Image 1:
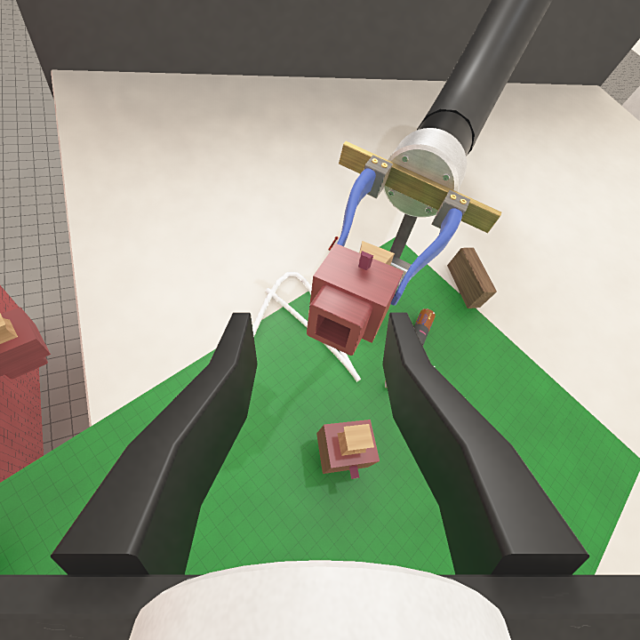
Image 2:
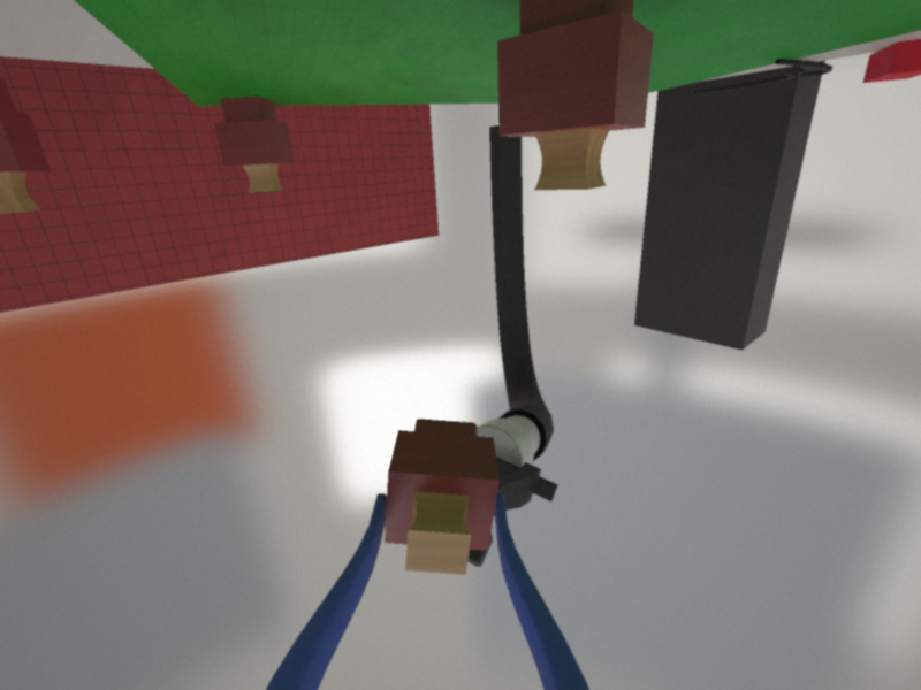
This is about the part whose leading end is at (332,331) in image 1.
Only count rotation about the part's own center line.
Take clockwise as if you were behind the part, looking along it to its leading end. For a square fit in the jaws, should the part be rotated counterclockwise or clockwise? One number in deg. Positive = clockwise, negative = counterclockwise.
-5.4
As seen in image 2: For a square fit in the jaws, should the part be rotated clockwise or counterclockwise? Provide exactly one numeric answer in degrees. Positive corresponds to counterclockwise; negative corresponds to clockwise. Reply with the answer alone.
5.4
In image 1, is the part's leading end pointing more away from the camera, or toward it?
Toward
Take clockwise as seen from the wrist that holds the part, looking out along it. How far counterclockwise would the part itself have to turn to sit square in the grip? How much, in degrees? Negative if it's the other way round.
5.4
